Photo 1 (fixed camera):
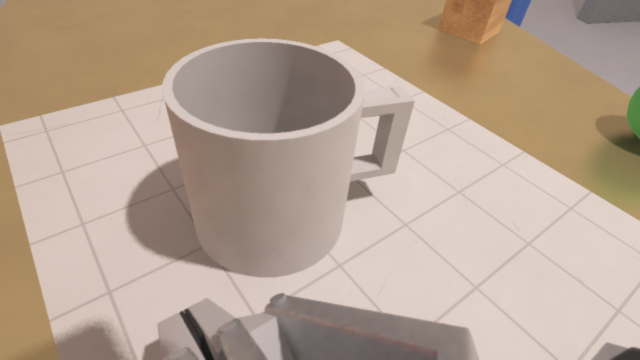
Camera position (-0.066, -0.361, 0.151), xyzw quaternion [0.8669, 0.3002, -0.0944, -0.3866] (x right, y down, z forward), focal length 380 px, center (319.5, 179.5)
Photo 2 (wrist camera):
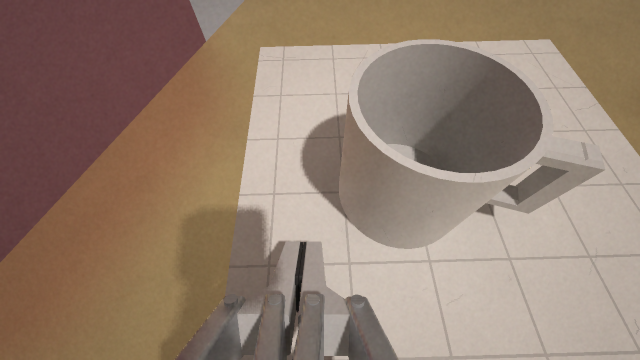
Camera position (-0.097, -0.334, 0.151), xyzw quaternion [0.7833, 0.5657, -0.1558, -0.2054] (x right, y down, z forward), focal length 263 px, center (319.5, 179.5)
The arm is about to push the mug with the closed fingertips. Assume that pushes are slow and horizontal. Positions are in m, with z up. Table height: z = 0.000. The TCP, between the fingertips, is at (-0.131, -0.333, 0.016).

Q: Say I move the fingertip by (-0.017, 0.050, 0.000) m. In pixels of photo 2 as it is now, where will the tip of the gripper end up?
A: (379, 200)

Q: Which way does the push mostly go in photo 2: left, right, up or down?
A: right

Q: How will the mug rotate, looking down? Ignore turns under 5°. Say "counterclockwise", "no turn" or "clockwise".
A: no turn
